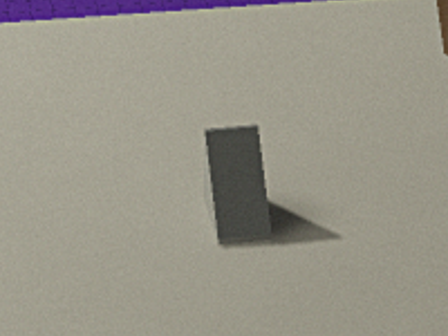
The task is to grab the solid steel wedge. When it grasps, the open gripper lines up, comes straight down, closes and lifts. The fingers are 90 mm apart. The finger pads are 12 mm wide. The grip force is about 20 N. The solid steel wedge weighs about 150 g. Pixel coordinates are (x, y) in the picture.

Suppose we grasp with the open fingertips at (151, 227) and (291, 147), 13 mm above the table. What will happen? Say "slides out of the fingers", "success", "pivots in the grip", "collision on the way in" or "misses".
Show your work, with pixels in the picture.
Way in: clear.
The fingers overlap it by 25 mm from their tips.
Width at the pads: 32 mm
Once gripped, the pads press on it about 10° from head-on.
Weight: about 150 g
Center of mass: (235, 188), 7 mm horizontally from the middle of where it's gripped
The pads can hold that.
Answer: success
